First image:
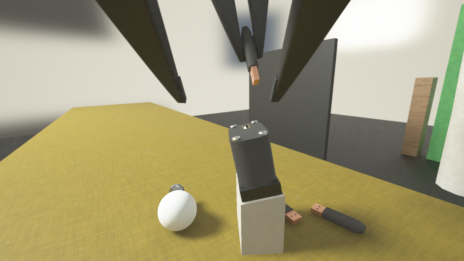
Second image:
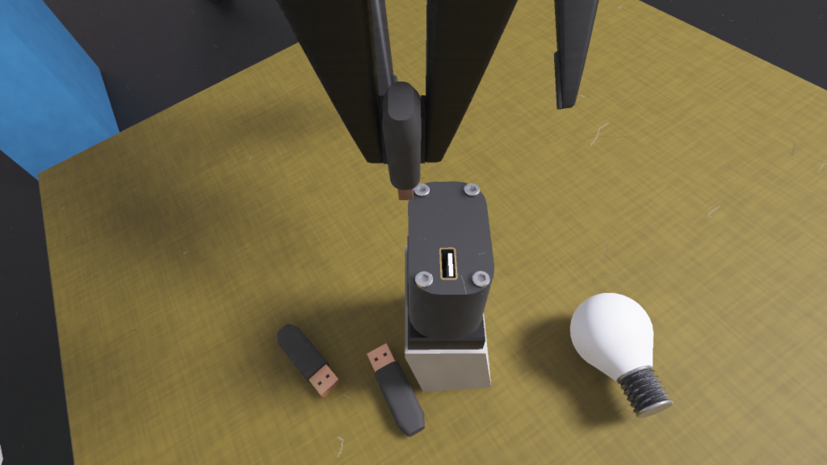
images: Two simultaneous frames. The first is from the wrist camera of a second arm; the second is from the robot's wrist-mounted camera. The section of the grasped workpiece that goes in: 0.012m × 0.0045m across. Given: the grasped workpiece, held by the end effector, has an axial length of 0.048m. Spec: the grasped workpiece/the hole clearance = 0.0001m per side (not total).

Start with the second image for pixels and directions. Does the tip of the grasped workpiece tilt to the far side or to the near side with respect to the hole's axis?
far side
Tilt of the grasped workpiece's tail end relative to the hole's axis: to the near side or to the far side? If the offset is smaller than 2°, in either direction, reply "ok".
near side
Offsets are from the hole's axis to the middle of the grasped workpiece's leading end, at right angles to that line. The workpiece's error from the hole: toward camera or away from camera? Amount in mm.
Away from camera, 5.9 mm.
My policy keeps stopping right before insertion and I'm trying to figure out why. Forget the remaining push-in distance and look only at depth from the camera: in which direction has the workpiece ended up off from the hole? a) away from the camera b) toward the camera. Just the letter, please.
a
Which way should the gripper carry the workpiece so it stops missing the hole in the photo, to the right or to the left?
It should carry it to the right.
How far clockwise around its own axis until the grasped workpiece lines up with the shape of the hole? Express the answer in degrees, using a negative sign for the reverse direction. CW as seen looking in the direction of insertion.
0
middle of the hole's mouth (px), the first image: [246, 126]
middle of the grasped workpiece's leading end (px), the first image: [256, 82]
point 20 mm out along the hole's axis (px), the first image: [241, 105]
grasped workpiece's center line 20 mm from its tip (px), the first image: [251, 60]
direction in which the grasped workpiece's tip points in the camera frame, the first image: [0.19, 0.97, -0.12]
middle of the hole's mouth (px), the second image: [448, 263]
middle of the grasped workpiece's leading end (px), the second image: [405, 181]
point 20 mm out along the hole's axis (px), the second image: [452, 231]
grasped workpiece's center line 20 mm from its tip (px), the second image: [404, 155]
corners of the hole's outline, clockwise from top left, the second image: [440, 249], [453, 249], [455, 278], [442, 278]
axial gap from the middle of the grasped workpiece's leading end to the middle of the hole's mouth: 36.6 mm
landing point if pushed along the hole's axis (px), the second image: [407, 247]
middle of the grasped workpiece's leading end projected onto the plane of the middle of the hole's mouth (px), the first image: [263, 125]
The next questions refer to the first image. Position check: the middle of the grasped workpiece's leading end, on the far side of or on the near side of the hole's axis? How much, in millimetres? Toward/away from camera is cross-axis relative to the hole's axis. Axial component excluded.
5.2 mm to the near side
